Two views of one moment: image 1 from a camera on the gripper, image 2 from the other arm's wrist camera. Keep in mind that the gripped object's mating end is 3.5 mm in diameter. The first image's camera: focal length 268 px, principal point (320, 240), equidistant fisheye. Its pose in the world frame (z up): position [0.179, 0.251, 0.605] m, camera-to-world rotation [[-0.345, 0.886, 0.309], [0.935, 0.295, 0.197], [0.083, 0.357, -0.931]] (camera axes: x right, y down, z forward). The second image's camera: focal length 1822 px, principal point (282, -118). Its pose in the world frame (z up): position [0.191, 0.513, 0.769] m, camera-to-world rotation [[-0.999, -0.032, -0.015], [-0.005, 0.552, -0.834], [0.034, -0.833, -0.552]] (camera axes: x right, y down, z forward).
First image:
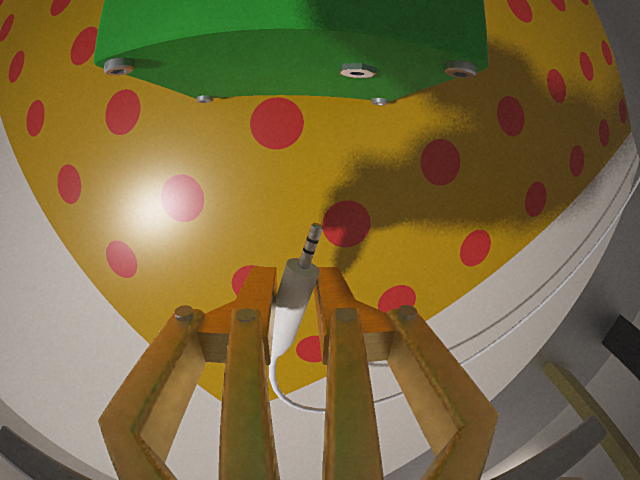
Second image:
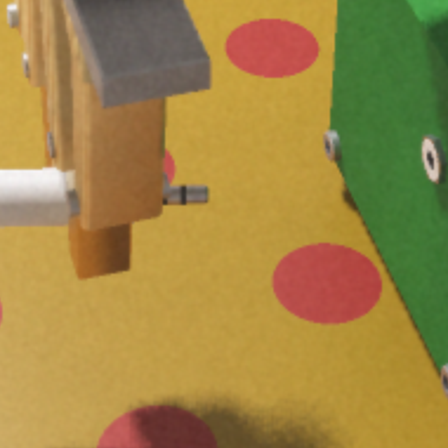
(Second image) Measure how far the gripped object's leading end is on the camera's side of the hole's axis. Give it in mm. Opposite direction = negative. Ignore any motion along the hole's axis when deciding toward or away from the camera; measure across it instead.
-9.3
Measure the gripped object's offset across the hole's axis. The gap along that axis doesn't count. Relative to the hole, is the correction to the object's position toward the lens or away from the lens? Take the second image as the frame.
Toward the lens
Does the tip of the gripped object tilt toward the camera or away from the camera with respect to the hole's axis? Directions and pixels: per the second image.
Toward
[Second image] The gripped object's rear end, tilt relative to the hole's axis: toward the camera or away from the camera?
Away
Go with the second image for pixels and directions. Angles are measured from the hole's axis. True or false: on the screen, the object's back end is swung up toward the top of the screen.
True
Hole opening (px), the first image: (357, 73)
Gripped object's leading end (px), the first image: (317, 224)
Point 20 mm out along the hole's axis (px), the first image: (353, 151)
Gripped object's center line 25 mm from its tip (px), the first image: (293, 296)
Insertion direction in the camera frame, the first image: [0.04, -0.93, -0.35]
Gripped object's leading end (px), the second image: (208, 194)
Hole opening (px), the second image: (430, 159)
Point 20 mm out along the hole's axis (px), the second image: (329, 179)
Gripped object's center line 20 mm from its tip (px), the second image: (100, 196)
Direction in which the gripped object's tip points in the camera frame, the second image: [1.00, -0.01, 0.03]
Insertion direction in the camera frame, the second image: [0.95, -0.14, 0.27]
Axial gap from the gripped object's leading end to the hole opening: 40.8 mm
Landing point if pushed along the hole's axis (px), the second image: (413, 154)
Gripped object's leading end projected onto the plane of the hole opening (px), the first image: (323, 75)
